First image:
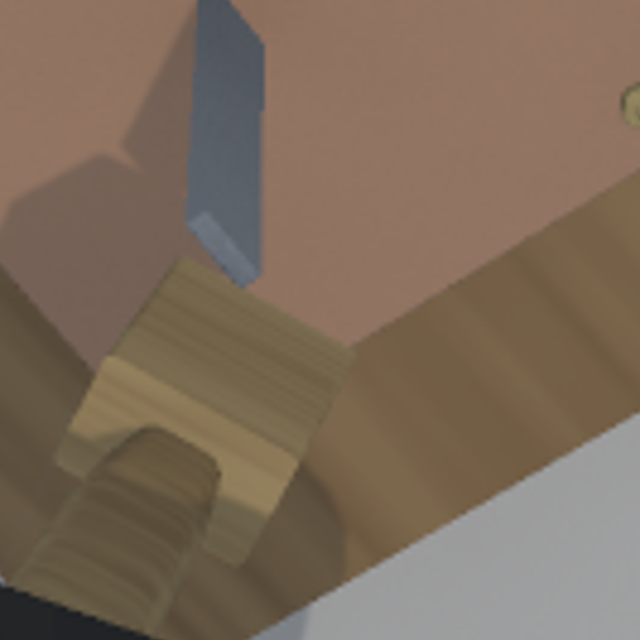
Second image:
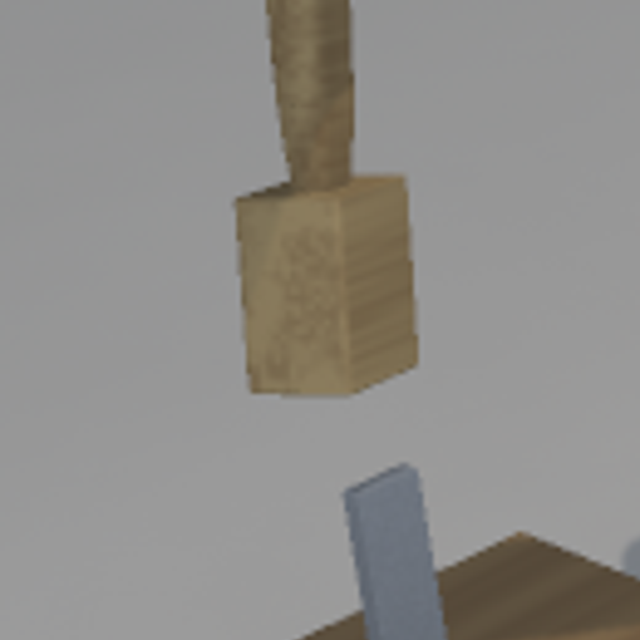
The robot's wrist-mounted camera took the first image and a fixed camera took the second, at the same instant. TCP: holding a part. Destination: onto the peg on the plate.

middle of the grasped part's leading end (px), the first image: (241, 354)
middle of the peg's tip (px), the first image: (223, 253)
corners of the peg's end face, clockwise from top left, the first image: (192, 229), (205, 220), (253, 278), (240, 286)
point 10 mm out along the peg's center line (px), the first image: (220, 321)
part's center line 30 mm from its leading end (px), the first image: (116, 553)
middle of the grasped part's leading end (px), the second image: (335, 380)
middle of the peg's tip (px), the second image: (379, 477)
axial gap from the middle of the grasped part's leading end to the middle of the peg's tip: 1.1 cm
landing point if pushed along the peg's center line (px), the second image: (353, 488)
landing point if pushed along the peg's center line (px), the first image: (243, 281)

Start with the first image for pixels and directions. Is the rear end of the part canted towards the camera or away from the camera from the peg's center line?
towards

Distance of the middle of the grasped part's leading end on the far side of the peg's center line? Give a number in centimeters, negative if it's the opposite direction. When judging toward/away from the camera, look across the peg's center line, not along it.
0.2

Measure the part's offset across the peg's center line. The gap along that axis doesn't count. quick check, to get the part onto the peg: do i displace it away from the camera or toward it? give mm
toward the camera, 2 mm

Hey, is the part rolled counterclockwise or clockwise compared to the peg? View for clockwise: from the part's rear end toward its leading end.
counterclockwise

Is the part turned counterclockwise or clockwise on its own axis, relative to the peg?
counterclockwise

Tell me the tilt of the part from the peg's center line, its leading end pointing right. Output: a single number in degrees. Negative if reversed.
15

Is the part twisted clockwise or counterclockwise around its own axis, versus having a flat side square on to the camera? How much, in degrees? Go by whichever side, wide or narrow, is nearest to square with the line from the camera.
counterclockwise, 3 deg

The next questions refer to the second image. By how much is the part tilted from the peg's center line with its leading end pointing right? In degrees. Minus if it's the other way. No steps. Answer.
-5

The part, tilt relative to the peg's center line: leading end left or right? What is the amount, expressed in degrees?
left, 5 deg
